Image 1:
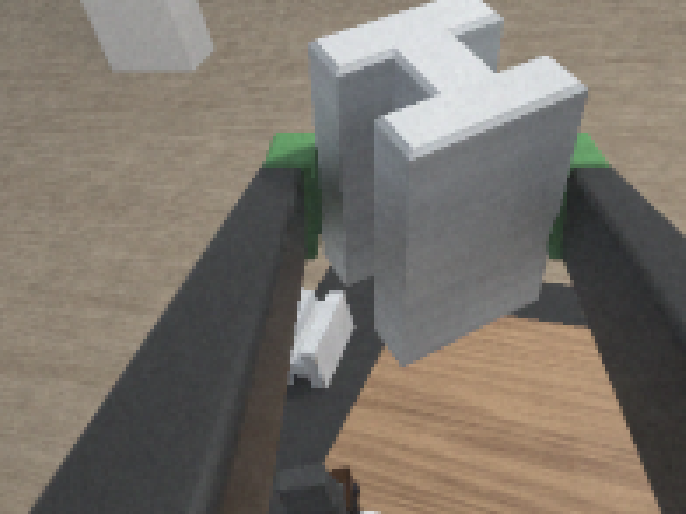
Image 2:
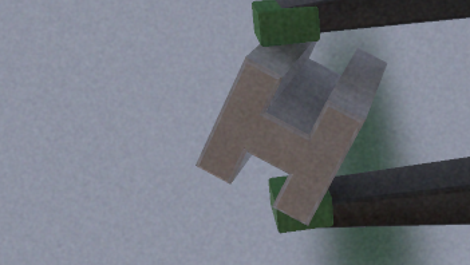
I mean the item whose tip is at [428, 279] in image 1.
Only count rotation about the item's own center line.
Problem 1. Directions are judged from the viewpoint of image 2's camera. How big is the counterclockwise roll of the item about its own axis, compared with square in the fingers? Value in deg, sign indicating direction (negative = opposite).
-29.9
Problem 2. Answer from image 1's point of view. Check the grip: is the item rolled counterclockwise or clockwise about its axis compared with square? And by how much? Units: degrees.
counterclockwise, 29.9°
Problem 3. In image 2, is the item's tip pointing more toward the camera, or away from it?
toward
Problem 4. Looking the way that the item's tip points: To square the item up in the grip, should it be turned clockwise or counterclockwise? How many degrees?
clockwise, 29.9°
